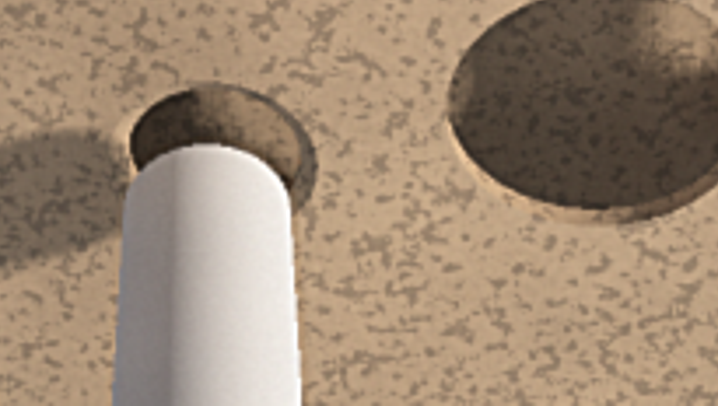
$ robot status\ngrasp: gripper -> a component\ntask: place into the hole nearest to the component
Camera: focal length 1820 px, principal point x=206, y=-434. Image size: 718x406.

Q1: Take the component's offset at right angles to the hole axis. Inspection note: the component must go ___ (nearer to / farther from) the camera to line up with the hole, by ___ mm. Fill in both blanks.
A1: Farther from, 2 mm
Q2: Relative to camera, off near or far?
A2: Near
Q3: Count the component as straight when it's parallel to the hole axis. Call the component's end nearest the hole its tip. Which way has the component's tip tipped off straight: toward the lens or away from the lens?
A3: Away from the lens, by 5°.
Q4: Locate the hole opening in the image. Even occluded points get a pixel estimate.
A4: x=213, y=163
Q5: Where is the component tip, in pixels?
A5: x=206, y=213
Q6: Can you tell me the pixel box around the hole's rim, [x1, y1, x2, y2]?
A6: [127, 96, 299, 228]
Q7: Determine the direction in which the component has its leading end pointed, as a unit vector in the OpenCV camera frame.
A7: [0.00, -0.36, 0.93]
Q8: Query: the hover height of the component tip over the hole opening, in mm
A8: 8
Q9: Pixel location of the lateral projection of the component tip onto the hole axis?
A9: x=206, y=230
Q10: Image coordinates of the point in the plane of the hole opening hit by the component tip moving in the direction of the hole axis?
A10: x=213, y=146
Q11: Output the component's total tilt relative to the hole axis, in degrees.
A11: 6
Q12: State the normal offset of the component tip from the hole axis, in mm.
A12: 2
